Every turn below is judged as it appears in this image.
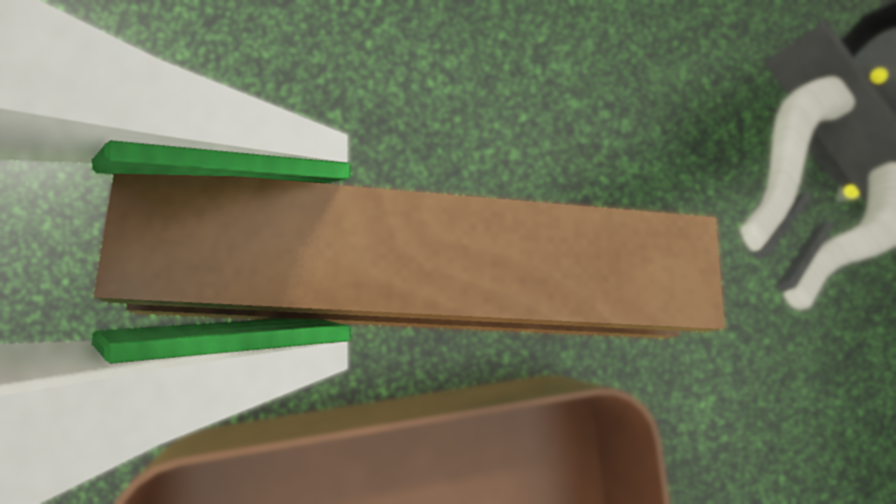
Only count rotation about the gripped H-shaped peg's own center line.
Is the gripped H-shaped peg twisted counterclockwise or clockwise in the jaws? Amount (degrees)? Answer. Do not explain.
Counterclockwise, 13 deg
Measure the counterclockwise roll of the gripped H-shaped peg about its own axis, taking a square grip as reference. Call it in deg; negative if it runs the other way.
13
